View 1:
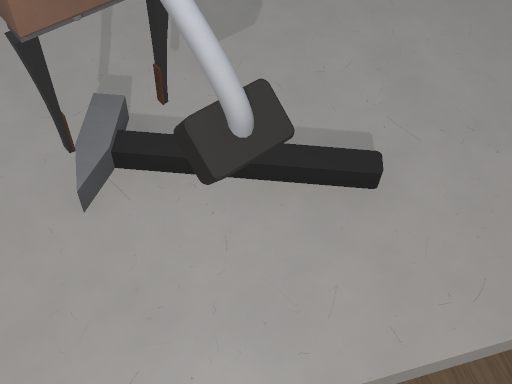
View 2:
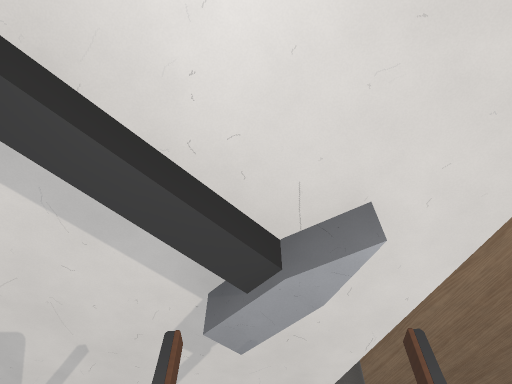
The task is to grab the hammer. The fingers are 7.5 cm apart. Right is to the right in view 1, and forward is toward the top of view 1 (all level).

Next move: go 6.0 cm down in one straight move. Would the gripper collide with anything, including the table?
Yes.
